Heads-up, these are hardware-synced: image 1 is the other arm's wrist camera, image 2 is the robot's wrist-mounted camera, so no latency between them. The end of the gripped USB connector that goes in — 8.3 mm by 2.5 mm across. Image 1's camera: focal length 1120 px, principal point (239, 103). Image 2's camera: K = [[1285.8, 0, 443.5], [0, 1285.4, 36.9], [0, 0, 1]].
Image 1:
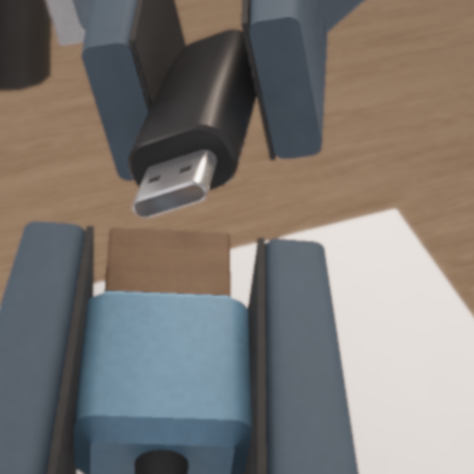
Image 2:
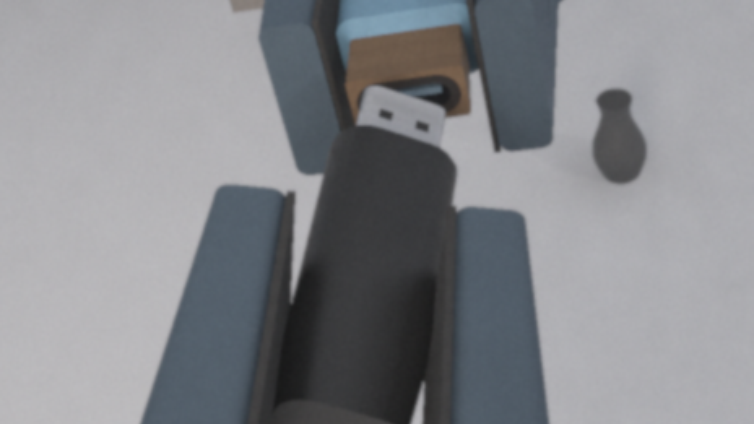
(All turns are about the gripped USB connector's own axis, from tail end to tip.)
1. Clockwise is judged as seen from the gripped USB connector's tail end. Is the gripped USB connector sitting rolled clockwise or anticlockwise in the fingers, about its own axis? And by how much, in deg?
Clockwise, 14 degrees
